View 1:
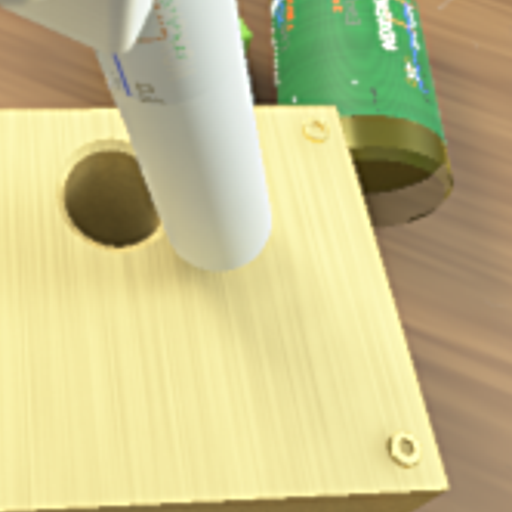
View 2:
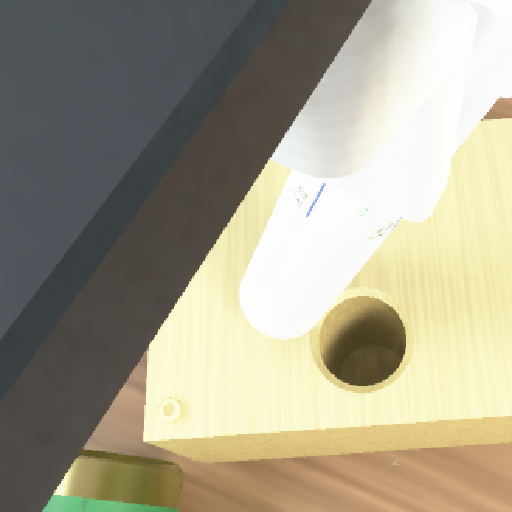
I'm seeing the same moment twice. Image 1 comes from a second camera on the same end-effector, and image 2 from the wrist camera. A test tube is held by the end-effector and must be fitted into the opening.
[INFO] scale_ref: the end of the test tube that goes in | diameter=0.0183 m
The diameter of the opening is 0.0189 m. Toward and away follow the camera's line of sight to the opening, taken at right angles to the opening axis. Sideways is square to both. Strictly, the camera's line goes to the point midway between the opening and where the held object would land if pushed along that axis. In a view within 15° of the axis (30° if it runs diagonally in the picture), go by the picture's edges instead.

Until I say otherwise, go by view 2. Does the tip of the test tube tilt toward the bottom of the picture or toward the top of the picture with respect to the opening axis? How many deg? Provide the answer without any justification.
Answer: 2.3° down

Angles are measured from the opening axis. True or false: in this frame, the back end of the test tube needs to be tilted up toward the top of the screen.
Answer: False

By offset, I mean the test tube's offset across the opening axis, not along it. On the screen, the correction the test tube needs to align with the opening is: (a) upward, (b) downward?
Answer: (b) downward

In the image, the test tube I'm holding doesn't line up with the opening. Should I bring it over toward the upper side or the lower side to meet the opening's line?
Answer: lower

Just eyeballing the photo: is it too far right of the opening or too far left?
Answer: It's too far left.

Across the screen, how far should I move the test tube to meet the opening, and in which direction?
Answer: 16.4 mm to the right
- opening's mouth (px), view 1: (115, 193)
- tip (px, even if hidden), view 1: (217, 219)
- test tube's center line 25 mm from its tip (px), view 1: (199, 156)
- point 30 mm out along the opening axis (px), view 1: (140, 106)
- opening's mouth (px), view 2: (362, 338)
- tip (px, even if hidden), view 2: (282, 296)
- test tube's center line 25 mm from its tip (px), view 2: (306, 257)
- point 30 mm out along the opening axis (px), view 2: (352, 303)
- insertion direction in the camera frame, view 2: [0.07, 0.47, 0.88]
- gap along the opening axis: 6.7 mm
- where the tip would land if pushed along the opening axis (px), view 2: (286, 304)
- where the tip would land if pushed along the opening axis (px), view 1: (209, 236)

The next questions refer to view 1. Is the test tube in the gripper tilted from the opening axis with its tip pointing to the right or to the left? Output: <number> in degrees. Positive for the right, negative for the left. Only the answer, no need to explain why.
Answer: 15.7

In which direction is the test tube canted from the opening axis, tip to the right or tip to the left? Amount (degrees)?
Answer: 15.7° right
